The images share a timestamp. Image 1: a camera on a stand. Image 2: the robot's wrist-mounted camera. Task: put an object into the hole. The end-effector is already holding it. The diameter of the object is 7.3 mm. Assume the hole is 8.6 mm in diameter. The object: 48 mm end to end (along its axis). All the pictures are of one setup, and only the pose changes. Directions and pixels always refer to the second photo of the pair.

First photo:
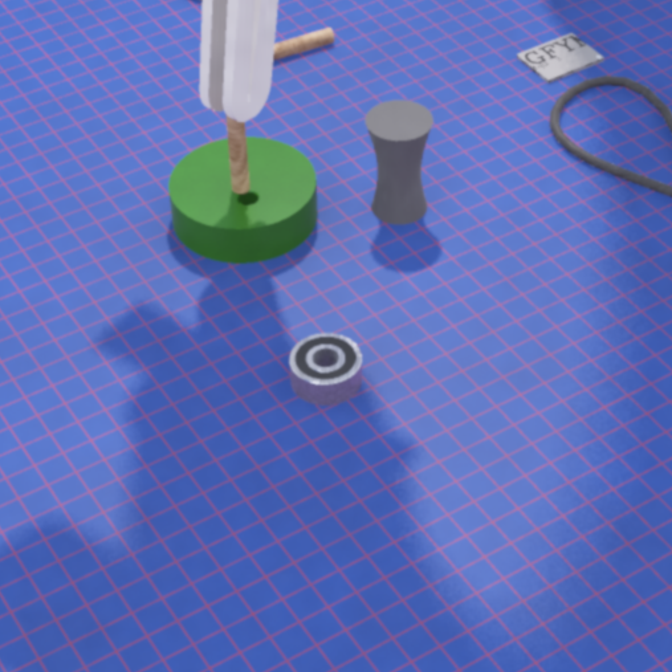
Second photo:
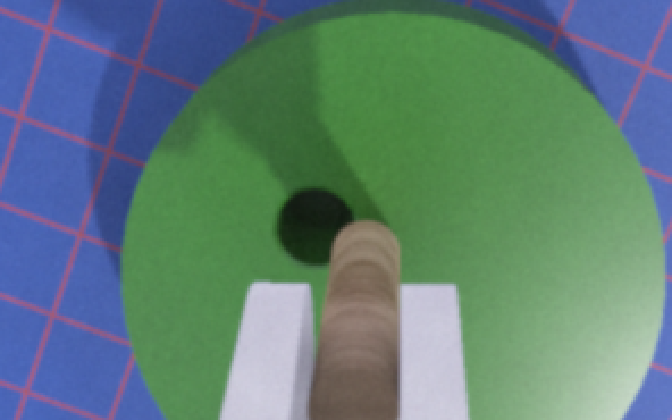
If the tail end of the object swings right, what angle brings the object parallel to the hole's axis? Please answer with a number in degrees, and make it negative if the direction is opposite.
0.0
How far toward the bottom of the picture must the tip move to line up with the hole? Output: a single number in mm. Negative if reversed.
-2.5
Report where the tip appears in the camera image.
(366, 253)

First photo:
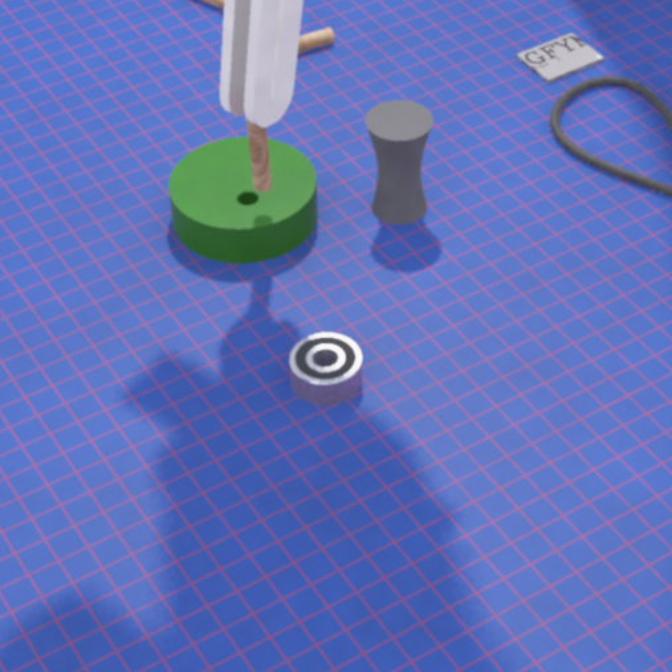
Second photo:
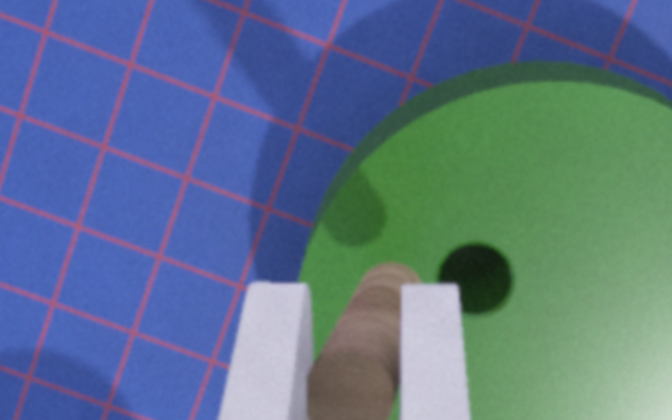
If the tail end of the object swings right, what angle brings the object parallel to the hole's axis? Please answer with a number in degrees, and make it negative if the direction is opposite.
+3.2
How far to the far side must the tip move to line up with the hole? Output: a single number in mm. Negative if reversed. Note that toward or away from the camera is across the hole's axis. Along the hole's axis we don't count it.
+2.3
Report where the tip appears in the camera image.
(391, 295)
